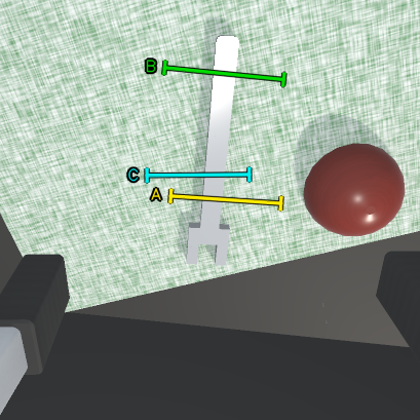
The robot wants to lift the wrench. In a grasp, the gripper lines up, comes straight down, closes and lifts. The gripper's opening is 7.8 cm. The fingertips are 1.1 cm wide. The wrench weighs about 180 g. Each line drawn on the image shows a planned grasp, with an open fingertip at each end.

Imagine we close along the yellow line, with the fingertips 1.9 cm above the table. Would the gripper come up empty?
Yes.
